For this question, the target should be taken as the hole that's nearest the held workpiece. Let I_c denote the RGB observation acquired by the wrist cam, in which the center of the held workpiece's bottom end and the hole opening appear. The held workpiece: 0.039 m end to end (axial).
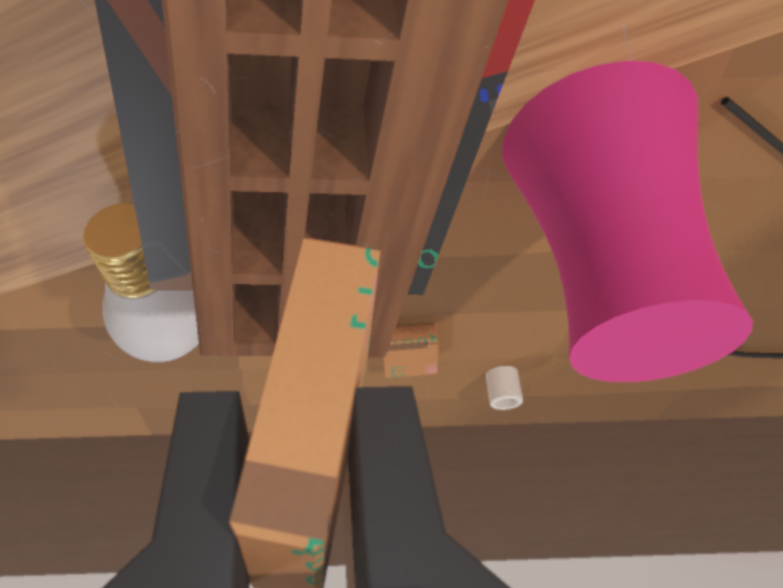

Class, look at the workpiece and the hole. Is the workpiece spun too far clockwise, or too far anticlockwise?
anticlockwise
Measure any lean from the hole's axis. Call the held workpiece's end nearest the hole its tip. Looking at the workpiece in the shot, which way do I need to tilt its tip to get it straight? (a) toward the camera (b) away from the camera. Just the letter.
a
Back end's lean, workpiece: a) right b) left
b
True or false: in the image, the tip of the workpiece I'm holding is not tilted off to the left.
True
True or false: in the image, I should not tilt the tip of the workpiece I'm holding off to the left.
False
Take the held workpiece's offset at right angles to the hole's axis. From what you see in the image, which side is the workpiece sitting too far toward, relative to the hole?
The left
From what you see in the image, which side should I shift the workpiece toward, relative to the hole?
The right
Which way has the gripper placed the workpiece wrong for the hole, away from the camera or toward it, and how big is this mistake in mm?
Toward the camera, 3 mm.
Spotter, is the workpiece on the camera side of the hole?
Yes
